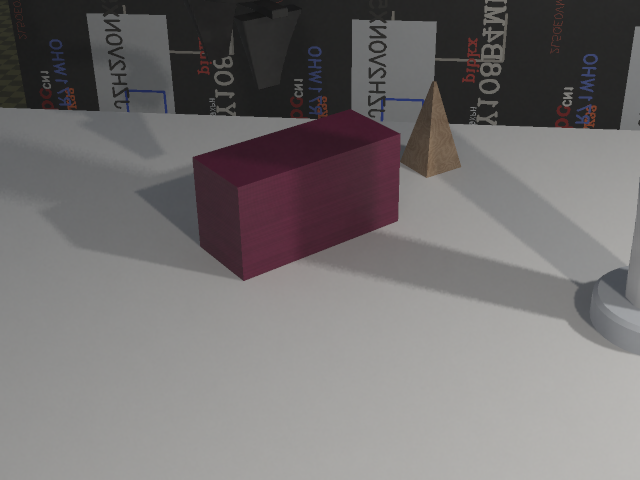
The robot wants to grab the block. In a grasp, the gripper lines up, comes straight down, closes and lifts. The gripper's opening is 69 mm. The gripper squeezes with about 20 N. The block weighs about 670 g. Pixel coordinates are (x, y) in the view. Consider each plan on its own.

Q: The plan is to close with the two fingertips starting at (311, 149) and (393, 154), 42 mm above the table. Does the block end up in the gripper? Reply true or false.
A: false

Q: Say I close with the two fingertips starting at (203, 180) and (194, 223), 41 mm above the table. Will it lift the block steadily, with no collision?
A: No.
